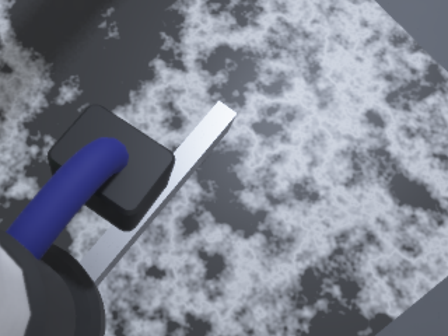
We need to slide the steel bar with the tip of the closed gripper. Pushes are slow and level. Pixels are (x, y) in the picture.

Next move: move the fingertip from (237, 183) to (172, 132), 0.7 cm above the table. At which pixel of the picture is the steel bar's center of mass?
(152, 200)

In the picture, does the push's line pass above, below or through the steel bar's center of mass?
Above it

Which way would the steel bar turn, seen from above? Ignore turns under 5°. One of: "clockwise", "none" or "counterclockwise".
counterclockwise
